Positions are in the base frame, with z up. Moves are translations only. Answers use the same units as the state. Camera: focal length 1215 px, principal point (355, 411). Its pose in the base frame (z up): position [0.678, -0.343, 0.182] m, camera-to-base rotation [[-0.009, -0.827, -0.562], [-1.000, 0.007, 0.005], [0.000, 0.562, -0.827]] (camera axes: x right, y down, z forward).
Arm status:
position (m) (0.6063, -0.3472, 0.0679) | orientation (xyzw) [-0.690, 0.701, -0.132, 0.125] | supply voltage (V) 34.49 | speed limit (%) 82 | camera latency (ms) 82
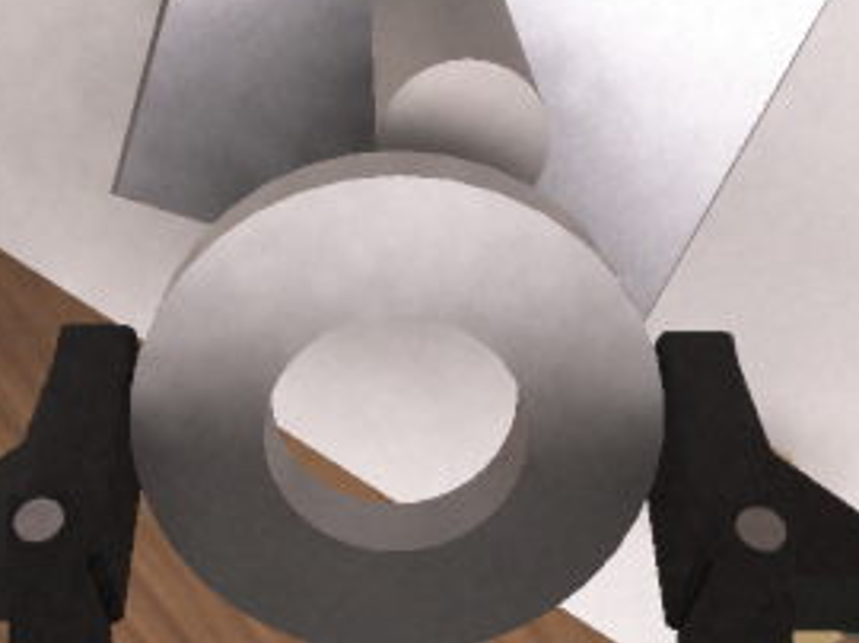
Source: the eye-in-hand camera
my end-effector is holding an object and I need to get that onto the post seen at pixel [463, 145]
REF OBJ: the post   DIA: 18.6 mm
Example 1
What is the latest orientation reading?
[-0.690, 0.701, -0.132, 0.125]
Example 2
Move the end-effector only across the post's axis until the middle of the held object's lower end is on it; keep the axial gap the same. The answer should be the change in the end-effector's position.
(0.0252, -0.0075, 0.0000)
